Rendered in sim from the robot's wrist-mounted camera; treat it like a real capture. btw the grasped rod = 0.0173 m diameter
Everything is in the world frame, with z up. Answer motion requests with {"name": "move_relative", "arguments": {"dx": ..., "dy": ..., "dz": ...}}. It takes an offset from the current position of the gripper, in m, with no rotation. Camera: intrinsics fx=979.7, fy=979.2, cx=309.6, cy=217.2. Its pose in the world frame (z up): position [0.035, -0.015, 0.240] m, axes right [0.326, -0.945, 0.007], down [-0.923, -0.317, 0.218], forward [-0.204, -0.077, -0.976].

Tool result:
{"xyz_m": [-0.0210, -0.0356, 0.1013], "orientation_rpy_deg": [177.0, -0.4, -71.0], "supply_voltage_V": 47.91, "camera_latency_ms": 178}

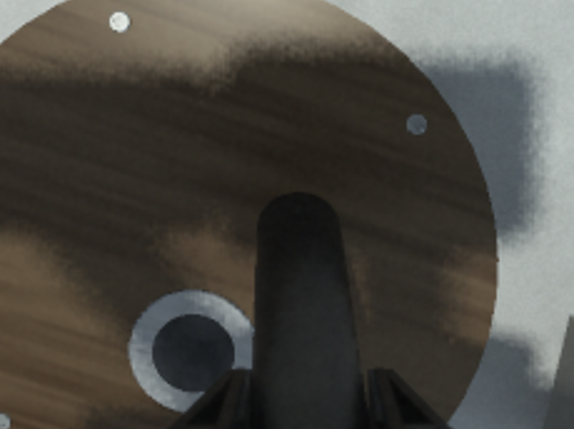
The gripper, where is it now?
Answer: [-0.0210, -0.0356, 0.1013]
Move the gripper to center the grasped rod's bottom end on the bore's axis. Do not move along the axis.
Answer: {"name": "move_relative", "arguments": {"dx": -0.0347, "dy": 0.0122, "dz": 0.0000}}
